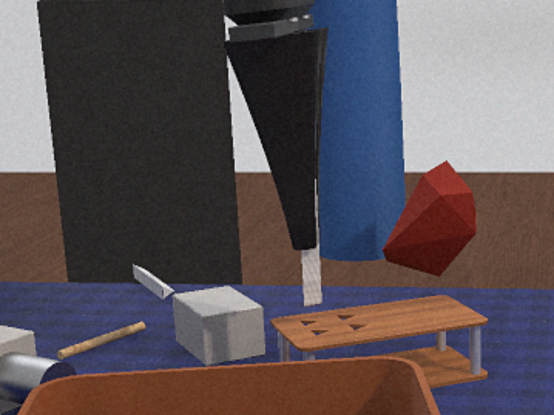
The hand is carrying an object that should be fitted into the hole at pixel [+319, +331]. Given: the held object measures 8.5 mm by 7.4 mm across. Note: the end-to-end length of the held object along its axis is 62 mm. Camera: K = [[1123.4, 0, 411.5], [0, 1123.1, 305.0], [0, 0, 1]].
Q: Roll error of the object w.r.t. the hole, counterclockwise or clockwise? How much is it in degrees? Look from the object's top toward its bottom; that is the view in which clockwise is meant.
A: Unclear from this view: probably between 44 degrees clockwise and 6 degrees clockwise. I'd look again from closer, or from another side.
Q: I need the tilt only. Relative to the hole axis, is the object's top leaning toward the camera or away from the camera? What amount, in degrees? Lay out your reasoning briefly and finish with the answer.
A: If it were straight, the object would be seen about 74° from end-on
It's seen about 74° from end-on
Its top leans 74 - 74 = 0°
Final answer: 0 degrees
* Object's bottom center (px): [311, 304]
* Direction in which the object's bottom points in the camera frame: [0.02, 0.96, 0.28]
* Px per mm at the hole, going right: 2.3
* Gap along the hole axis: 9.1 mm
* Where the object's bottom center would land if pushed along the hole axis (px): [312, 323]
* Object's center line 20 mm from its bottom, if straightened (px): [308, 261]
